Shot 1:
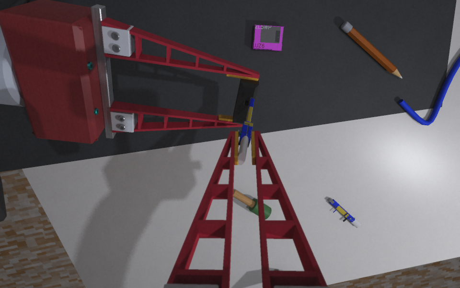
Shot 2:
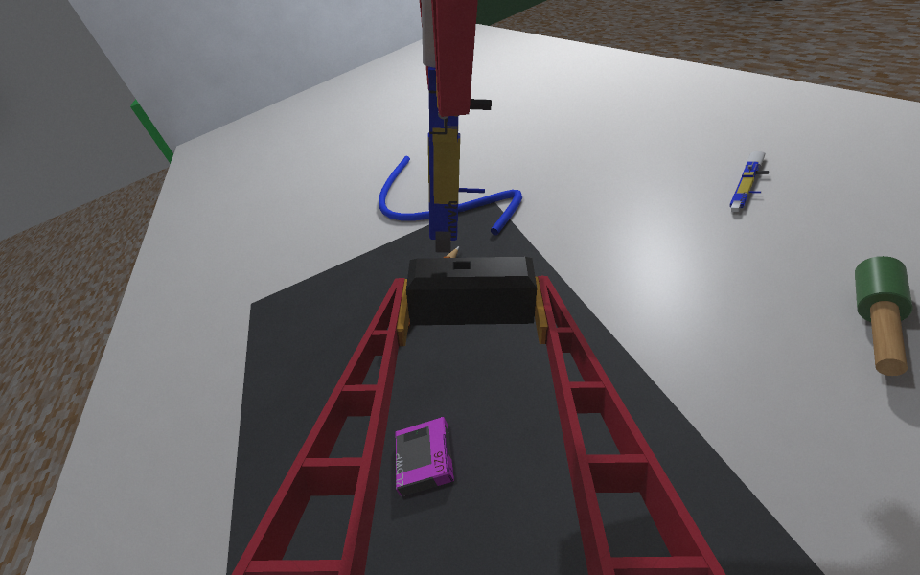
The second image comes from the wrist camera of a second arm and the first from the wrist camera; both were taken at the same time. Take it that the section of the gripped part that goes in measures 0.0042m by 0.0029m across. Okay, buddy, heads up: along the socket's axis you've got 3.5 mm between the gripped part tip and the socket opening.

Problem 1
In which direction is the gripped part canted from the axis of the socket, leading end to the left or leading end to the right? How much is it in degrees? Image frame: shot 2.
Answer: Left, 3°

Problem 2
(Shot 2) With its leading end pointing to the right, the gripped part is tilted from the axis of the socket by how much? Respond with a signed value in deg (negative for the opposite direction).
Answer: -3
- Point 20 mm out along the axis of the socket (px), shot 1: (246, 116)
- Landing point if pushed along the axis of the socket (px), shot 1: (252, 97)

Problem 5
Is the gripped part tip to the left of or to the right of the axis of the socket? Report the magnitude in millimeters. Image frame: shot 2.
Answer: Left, 5 mm

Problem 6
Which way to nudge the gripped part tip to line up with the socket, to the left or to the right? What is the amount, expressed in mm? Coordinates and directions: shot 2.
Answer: Right, 5 mm
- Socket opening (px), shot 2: (461, 265)
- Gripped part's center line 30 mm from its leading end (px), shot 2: (444, 155)

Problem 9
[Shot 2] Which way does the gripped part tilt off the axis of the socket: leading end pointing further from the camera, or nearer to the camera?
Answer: Further

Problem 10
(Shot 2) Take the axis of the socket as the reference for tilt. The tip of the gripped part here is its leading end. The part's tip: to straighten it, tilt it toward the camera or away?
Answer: Toward, by 5°.
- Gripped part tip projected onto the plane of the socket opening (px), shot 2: (444, 259)
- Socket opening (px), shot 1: (246, 103)
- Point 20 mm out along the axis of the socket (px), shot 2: (459, 204)

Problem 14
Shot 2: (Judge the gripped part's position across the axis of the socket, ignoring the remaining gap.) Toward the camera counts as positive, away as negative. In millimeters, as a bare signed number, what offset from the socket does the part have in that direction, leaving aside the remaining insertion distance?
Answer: -3

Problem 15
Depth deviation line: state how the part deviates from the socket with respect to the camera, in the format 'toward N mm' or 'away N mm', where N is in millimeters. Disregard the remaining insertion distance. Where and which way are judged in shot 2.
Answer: away 3 mm
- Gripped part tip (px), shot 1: (252, 99)
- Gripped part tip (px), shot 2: (443, 249)
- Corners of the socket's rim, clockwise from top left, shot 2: (453, 261), (469, 261), (469, 268), (453, 269)
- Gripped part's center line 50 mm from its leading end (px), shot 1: (244, 139)

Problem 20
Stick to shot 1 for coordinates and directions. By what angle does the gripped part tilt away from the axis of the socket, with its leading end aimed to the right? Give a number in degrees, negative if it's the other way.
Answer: 5
